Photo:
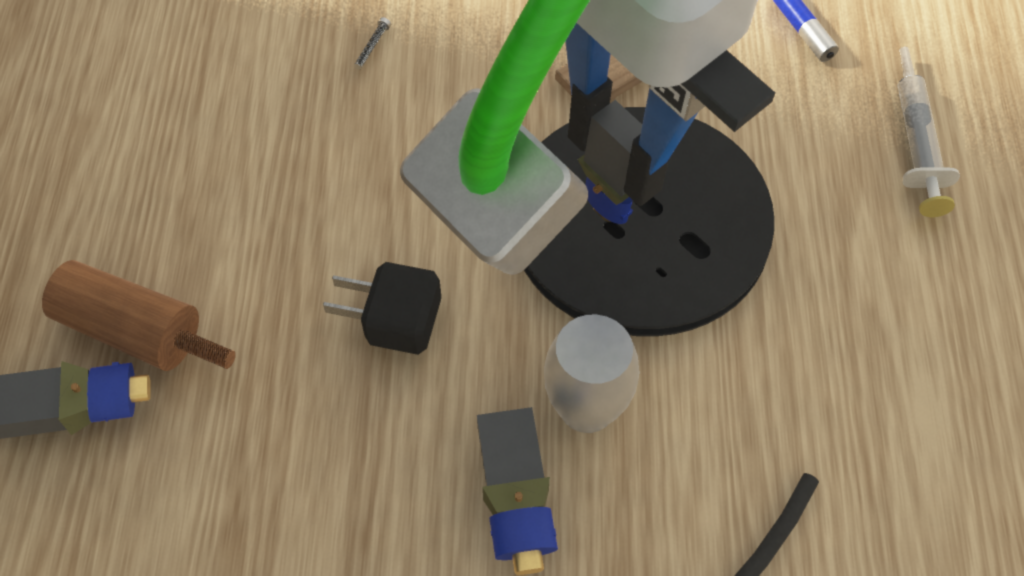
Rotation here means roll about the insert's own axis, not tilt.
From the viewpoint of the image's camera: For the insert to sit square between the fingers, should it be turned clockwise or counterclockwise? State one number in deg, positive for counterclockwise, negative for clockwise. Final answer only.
0.1
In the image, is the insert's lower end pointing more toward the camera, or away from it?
away
